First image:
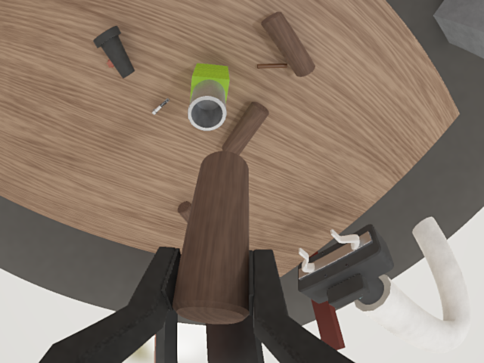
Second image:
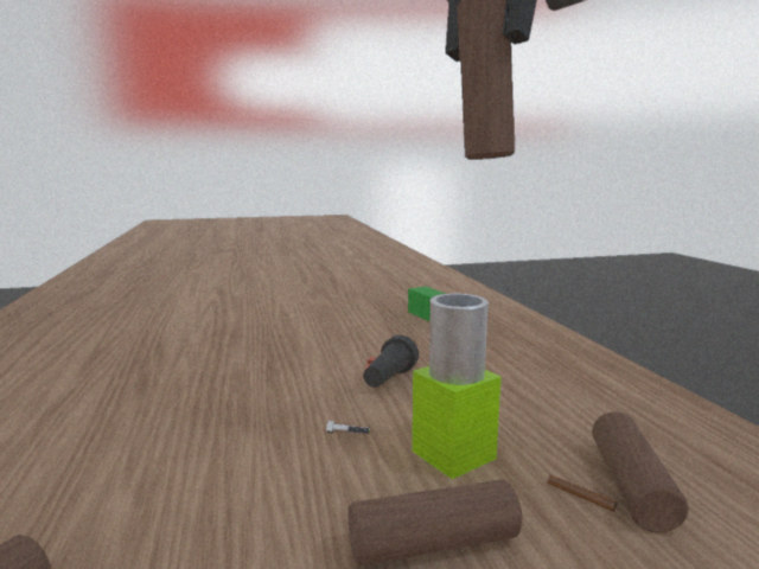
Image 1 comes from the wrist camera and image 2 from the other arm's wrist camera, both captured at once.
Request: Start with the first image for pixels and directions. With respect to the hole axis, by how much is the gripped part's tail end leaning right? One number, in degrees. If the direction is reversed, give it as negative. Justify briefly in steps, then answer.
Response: Leading end at [224, 169]
50 mm back along its center line: [214, 262]
If it were straight, that would be at [230, 262]
The difference has a component of 16.0 px left
At about 2.93 px/mm, that's 16.0 / 2.93 = 5.5 mm
Its tail end leans asin(5.5 / 50) = 6° that way, so its leading end points right
Answer: -6
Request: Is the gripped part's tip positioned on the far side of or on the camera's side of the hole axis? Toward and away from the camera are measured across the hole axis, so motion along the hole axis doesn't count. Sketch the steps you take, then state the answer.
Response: The first image: leading end at [224, 169], hole at [206, 114]
The second image: leading end at [489, 157], hole at [459, 300]
Let g be the gap along the axis, d the offset away from the first image's camera, and s the offset to the right in the first image
s ≈ 10.9 mm
In the first image it looks 25.5 mm out along the axis: 0.44 g + 0.9 d - 0.06 s = 25.5
In the second image it looks 67.4 mm out along the axis: 0.97 g - 0.2 d - 0.17 s = 67.4
Solving: g = 70.3 mm, d = -5.3 mm
Answer: camera's side
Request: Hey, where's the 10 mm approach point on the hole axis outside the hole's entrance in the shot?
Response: [206, 120]
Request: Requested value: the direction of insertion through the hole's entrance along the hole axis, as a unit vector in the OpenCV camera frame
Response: [-0.11, -0.67, 0.73]
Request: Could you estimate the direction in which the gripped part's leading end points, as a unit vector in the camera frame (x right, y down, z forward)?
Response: [0.00, -0.67, 0.74]
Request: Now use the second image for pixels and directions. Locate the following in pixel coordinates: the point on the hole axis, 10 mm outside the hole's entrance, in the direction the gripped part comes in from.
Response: [459, 281]
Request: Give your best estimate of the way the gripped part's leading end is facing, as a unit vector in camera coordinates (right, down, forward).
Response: [0.07, 0.99, 0.15]
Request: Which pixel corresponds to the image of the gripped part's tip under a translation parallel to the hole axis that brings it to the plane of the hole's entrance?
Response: [483, 302]
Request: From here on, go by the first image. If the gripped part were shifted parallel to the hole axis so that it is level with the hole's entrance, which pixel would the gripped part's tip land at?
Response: [221, 107]
